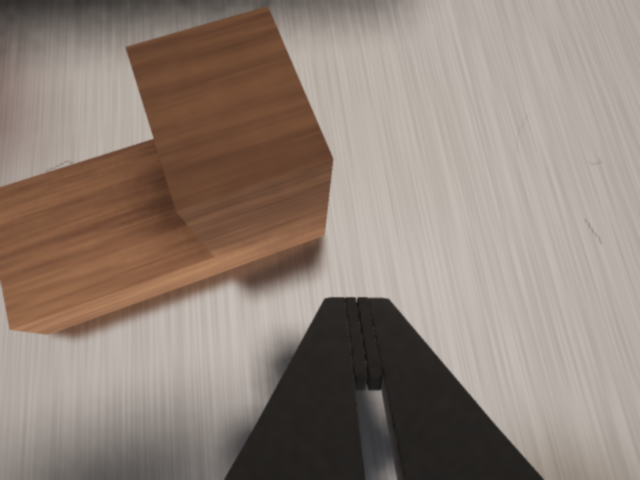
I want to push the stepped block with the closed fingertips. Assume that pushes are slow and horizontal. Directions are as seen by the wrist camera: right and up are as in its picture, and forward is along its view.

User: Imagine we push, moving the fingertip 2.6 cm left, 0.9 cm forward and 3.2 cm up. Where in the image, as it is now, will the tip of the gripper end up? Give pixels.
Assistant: [243, 164]

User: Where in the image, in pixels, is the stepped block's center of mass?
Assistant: [194, 186]

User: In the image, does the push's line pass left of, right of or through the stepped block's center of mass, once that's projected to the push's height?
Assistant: Right of it

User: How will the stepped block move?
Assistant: It slides, and turns counterclockwise by about 10° (seen from above).

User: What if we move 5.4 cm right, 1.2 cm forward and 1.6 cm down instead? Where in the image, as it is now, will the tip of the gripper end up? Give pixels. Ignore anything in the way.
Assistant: [568, 361]

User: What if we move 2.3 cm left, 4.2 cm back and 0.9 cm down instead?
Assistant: [197, 424]

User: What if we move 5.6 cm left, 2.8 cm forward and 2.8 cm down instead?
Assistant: [148, 386]
